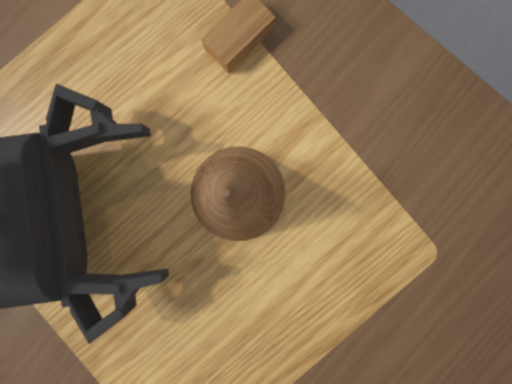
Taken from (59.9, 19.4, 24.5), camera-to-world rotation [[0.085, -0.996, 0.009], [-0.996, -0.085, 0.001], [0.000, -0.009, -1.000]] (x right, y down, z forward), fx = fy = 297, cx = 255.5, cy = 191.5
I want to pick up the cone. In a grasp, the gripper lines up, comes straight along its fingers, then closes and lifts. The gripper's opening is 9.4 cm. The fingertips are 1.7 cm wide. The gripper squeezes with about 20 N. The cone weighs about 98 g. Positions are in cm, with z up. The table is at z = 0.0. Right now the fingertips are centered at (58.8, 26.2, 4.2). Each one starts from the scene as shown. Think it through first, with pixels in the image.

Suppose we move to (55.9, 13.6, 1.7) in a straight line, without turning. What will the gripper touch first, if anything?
Path of the gripper's tip: (155, 202) to (327, 253)
Height above the table: 4.2 cm to 1.7 cm
After 4.9 cm, a finger hits the cone at (217, 158).
Answer: The cone

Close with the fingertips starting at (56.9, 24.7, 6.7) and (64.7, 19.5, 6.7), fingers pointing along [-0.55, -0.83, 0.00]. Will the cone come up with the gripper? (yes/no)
Open fingertips: (164, 238) and (262, 114)
Their height above the table: 6.7 cm
Way in: clear.
The fingers overlap it by 0.2 cm from their tips.
They only catch its edge, so the first finger pushes it aside.
Answer: no

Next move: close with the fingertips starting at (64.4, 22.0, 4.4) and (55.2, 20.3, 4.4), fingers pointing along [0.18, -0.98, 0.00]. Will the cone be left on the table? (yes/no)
Open fingertips: (224, 124) and (237, 263)
Their height above the table: 4.4 cm
Way in: clear.
The fingers overlap it by 2.3 cm from their tips.
Width at the pads: 4.9 cm
Once gripped, the pads press on it about 20° from head-on.
Weight: about 98 g
Center of mass: (235, 193)
The pads can hold that.
Answer: no
